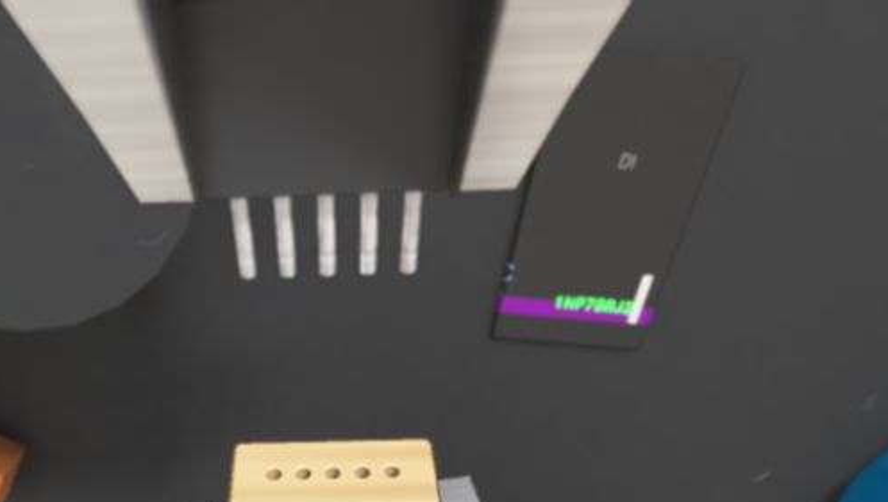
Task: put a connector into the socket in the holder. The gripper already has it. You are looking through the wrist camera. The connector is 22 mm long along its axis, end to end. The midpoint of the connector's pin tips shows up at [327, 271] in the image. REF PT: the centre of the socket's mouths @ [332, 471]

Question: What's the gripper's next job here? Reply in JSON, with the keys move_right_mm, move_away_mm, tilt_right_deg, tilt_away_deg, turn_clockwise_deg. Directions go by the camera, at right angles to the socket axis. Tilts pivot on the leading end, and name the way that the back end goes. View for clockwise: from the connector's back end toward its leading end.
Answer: {"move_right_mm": 0.0, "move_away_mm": 0.0, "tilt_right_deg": 0, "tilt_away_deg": 0, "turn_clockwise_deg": 0}
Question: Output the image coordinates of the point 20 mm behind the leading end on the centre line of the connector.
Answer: [321, 16]
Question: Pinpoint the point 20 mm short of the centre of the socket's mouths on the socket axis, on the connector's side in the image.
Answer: [329, 343]
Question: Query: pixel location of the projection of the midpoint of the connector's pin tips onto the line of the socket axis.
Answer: [327, 271]
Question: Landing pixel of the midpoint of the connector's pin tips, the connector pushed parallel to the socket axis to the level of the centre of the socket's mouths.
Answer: [332, 471]
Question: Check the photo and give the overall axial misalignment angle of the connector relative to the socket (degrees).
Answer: 0.0 degrees
